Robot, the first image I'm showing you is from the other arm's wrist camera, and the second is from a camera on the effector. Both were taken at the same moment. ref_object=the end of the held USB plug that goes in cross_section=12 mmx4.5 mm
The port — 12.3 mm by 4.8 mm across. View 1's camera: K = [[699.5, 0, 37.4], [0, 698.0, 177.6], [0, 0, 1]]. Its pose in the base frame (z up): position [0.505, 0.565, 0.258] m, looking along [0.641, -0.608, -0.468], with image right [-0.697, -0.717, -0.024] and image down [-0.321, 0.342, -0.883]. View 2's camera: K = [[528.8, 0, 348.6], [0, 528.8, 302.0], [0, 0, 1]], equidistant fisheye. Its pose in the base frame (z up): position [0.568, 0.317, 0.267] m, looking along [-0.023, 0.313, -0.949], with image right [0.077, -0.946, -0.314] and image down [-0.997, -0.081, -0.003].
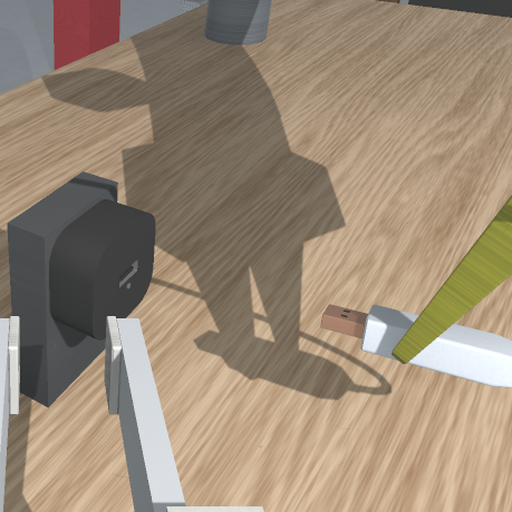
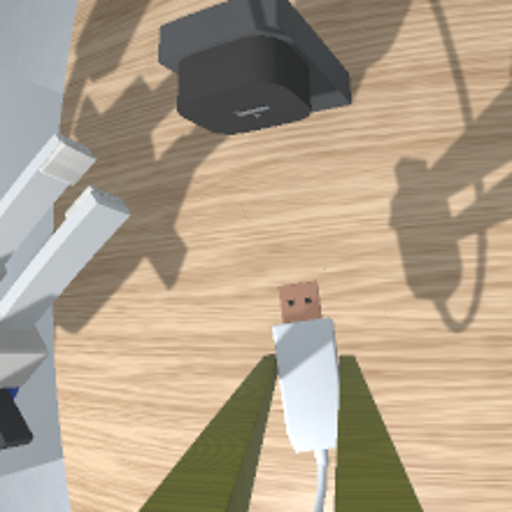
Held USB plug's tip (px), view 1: [324, 315]
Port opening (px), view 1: [128, 273]
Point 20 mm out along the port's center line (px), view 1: [181, 293]
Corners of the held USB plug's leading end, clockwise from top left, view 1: [329, 303], [326, 316], [320, 327], [322, 313]
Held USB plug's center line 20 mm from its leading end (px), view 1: [395, 333]
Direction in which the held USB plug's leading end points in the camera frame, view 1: [-0.85, -0.18, 0.50]
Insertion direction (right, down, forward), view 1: [-0.80, -0.26, 0.54]
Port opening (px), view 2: [250, 110]
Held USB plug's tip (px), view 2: [298, 284]
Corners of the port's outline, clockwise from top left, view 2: [231, 112], [263, 104], [269, 108], [238, 116]
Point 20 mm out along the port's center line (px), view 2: [252, 164]
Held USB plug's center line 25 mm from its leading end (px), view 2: [308, 364]
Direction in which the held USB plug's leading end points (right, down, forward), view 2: [-0.14, -0.98, 0.11]
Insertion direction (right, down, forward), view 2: [-0.07, -1.00, 0.03]
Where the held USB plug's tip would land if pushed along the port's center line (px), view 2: [288, 100]
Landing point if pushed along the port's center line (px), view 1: [149, 252]
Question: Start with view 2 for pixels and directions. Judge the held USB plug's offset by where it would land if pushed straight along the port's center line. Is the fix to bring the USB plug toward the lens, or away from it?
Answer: Away from the lens, 7.1 mm.
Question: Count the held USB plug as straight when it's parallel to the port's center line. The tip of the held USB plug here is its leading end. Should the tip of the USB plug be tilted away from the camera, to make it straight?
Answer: No
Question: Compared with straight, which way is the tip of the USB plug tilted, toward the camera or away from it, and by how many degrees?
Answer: Away from the camera, 5°
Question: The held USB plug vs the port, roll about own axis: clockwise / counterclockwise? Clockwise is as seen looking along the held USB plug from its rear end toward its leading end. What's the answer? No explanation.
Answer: Clockwise
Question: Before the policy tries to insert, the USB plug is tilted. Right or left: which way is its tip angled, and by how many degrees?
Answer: Left, 3 degrees
